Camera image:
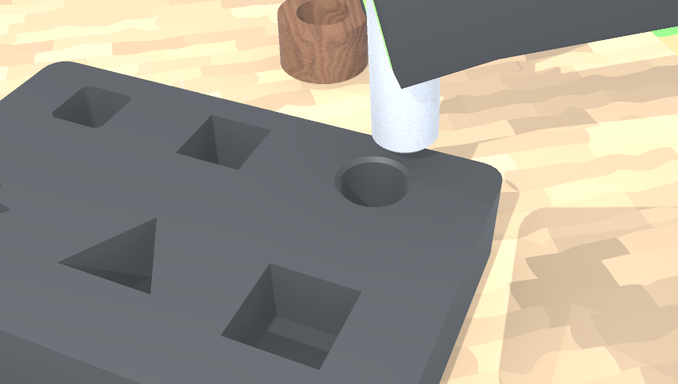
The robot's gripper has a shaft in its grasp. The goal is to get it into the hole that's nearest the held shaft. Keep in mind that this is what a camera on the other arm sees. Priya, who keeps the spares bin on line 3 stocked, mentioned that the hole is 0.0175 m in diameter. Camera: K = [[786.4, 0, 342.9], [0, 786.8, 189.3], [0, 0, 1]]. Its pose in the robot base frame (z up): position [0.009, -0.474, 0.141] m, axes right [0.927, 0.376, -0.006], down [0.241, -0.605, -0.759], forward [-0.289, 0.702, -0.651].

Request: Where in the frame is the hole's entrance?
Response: [373, 180]
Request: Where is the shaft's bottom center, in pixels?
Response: [405, 136]
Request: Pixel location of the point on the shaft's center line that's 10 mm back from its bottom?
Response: [404, 103]
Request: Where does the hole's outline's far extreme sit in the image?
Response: [375, 158]
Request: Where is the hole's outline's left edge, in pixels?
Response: [338, 179]
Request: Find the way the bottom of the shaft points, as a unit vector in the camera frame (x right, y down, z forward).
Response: [0.06, 0.75, 0.66]
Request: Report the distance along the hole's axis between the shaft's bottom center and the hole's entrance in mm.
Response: 6.4 mm
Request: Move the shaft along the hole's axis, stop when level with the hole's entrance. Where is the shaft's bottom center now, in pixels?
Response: [404, 155]
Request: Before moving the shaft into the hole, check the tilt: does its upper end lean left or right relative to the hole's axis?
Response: Left
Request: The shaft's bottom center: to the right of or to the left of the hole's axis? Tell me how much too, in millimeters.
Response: 7.4 mm right
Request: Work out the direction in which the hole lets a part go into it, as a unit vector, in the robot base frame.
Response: [0.00, 0.00, -1.00]
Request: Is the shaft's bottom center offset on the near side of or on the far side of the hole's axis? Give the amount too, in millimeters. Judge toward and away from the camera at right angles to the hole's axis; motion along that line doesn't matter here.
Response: 10.4 mm to the far side
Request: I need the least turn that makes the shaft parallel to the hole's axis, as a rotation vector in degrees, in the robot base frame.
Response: [-2, 3, 0]
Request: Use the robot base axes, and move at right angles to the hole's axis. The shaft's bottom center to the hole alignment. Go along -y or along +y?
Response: -y
